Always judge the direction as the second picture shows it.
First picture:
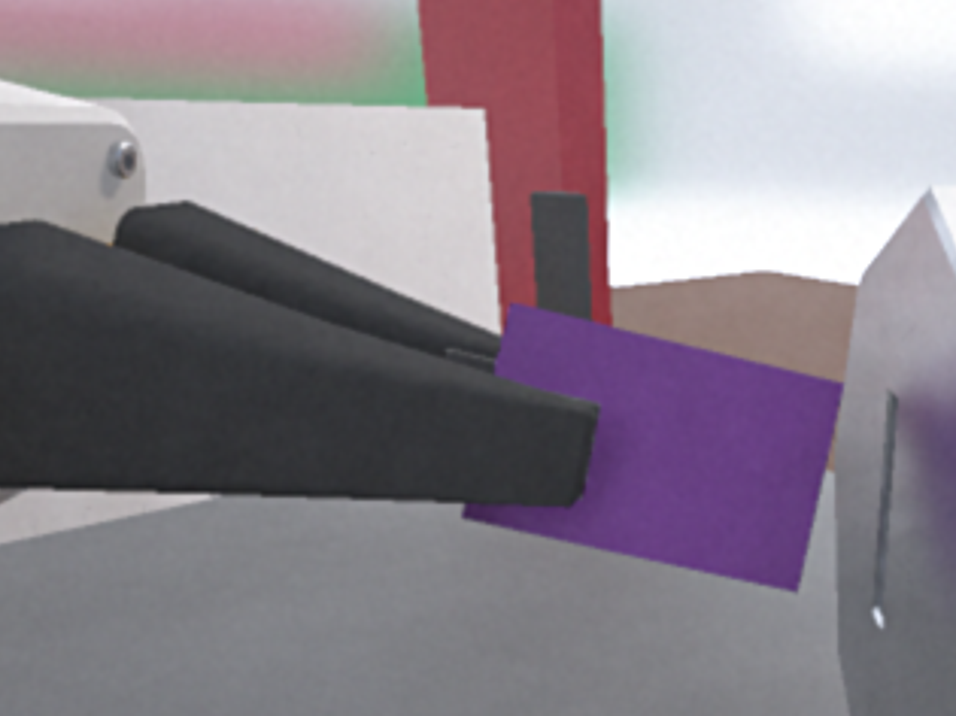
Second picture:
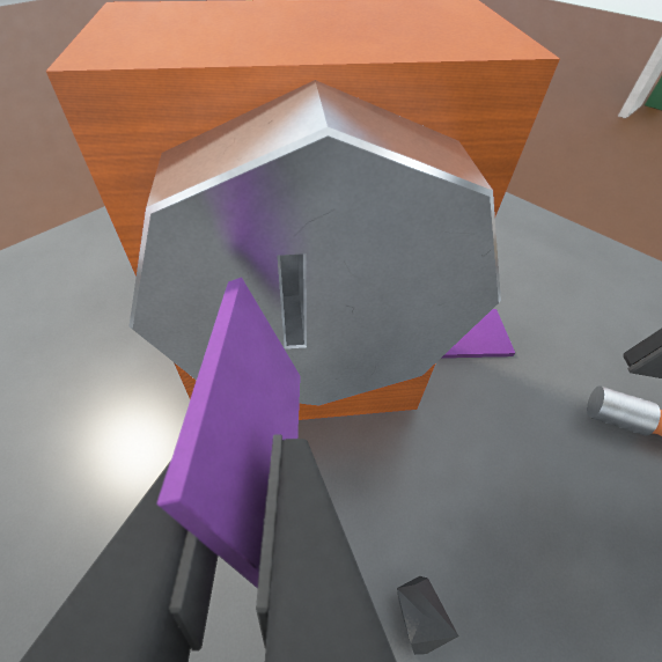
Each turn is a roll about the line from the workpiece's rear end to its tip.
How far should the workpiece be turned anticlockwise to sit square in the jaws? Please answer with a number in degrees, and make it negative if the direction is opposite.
-22
